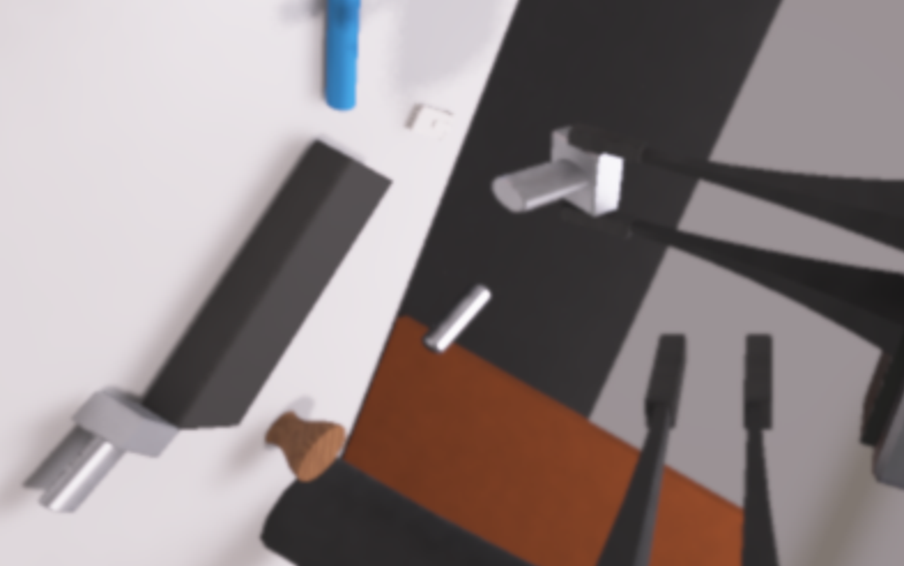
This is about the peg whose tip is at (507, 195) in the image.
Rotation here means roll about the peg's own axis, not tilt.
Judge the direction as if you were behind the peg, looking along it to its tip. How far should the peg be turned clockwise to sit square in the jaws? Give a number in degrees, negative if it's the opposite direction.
-1
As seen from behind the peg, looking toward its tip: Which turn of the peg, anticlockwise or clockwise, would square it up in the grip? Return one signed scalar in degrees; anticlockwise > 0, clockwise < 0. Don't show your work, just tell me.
1
